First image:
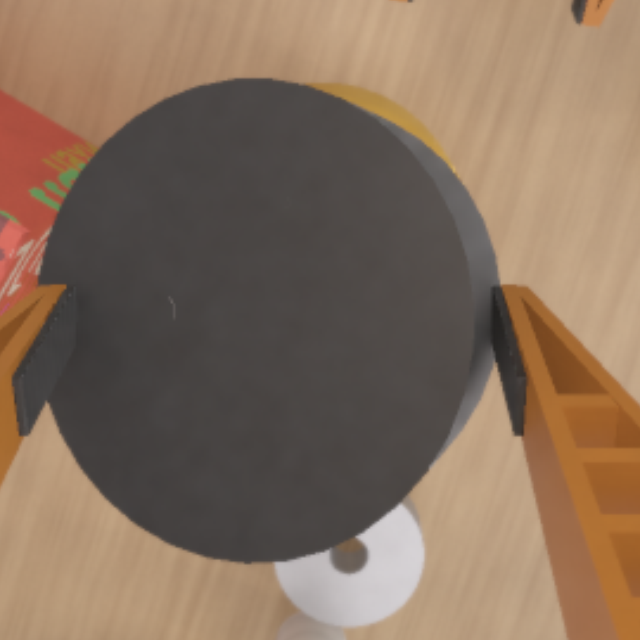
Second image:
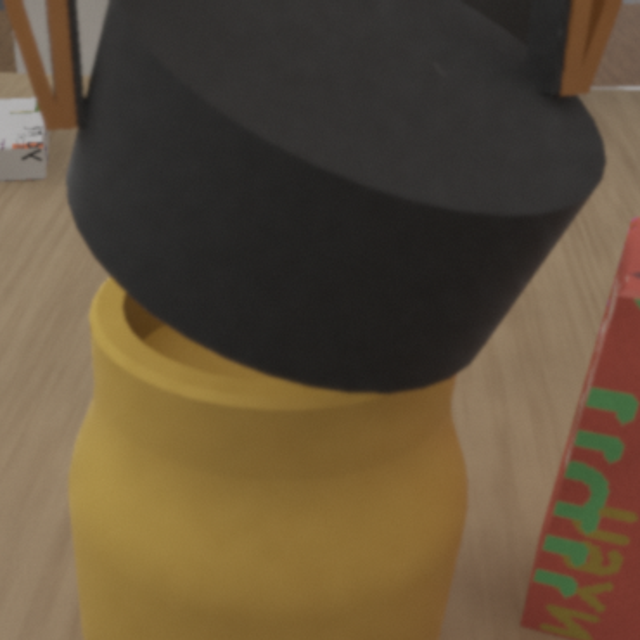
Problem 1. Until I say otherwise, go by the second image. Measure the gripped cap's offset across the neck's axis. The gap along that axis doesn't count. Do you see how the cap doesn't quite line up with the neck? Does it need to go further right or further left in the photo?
It needs to go further left.
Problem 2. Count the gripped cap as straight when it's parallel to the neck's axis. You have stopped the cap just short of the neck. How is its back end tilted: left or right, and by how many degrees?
Right, 19°
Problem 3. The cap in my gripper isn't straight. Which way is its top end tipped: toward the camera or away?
Toward the camera.
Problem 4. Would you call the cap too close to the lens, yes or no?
Yes
